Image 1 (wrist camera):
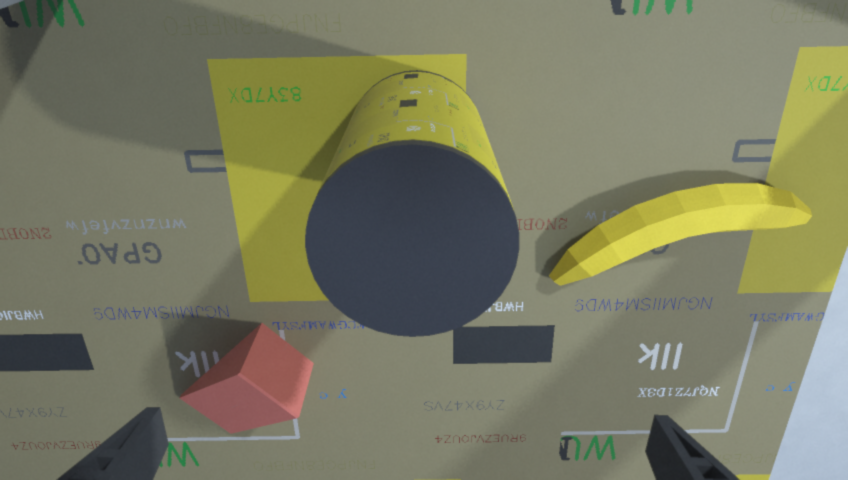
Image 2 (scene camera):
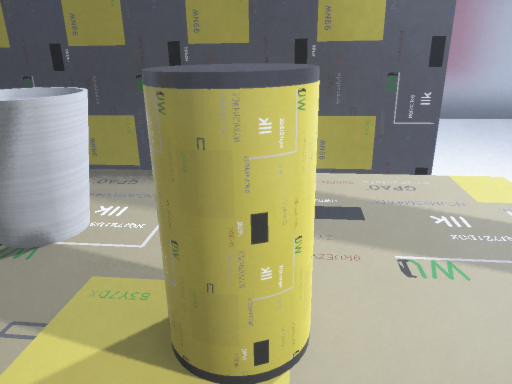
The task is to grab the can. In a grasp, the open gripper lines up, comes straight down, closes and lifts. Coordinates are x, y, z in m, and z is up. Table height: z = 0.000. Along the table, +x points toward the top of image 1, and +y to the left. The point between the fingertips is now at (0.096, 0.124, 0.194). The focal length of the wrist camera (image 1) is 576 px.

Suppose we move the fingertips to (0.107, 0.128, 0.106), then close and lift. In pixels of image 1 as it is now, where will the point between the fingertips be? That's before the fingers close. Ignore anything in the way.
(401, 206)

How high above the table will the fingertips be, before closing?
0.106 m

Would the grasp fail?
No

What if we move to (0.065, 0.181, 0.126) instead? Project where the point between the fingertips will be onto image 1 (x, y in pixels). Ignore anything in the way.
(239, 346)
